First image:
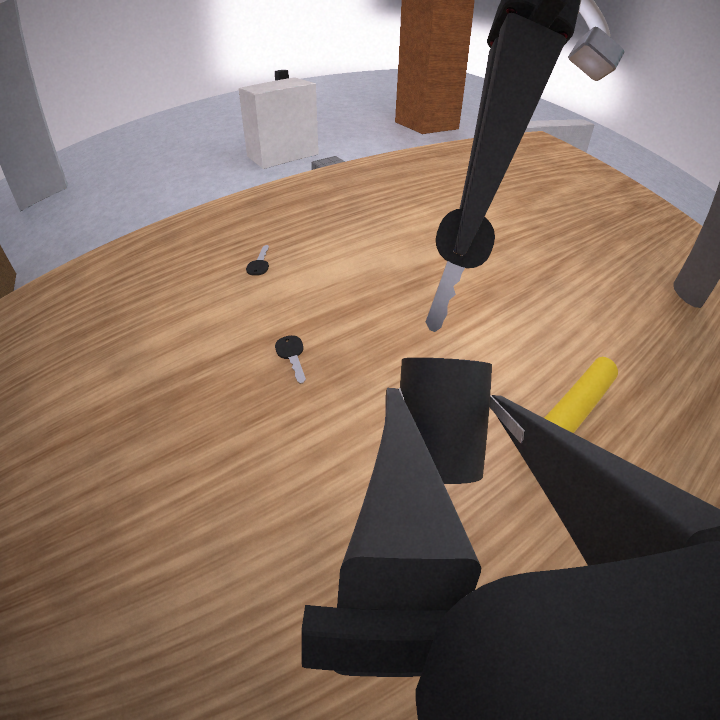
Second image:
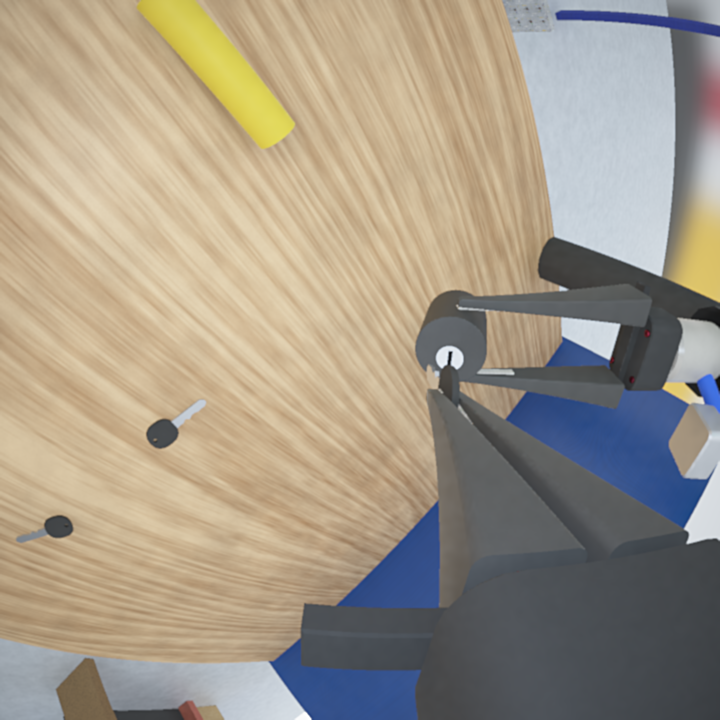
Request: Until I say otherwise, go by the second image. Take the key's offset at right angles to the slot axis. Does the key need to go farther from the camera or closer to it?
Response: Closer to the camera, by 2 mm.

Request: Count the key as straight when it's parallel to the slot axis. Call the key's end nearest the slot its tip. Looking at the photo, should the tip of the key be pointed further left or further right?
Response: It should be pointed further right.

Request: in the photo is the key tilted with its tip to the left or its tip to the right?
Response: left

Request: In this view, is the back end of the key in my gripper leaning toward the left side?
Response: No

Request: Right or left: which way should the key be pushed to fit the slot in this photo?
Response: It should be pushed to the right.

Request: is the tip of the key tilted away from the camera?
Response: yes

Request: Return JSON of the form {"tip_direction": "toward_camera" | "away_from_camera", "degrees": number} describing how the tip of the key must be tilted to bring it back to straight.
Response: {"tip_direction": "toward_camera", "degrees": 16.5}

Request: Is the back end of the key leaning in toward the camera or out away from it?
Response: toward
